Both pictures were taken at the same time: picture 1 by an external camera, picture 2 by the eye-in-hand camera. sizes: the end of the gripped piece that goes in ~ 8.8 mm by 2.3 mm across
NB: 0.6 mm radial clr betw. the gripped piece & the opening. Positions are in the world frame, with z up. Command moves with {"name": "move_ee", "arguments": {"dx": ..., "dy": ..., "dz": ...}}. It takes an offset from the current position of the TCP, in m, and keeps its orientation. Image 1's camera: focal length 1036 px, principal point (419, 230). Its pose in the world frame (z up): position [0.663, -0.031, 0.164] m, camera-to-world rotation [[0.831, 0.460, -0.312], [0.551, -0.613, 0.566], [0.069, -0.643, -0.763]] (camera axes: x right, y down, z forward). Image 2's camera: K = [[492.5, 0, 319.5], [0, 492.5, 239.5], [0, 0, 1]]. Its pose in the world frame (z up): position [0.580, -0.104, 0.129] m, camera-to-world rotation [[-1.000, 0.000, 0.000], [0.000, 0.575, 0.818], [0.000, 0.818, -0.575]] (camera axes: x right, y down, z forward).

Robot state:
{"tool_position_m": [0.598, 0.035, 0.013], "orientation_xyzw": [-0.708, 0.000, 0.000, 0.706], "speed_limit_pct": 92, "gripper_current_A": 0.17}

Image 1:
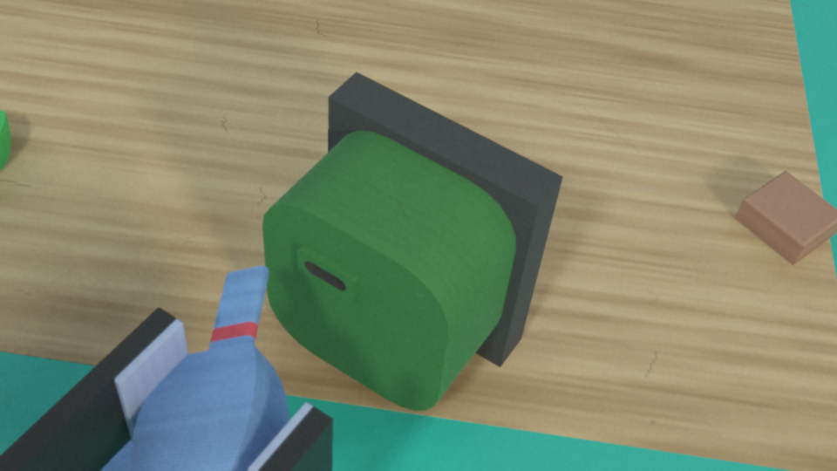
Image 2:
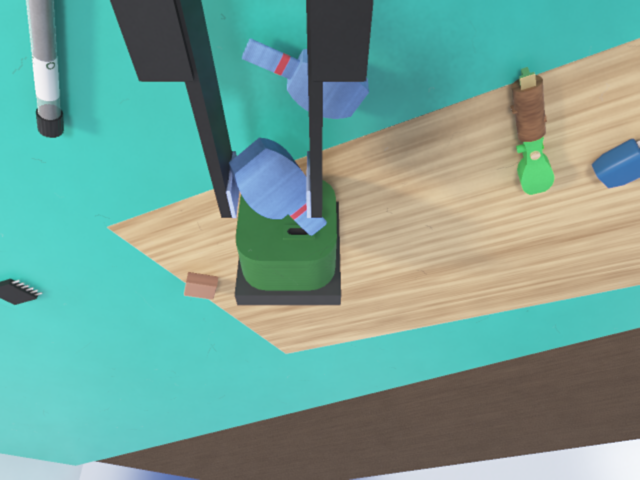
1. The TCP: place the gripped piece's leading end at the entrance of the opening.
{"name": "move_ee", "arguments": {"dx": 0.008, "dy": 0.012, "dz": -0.007}}
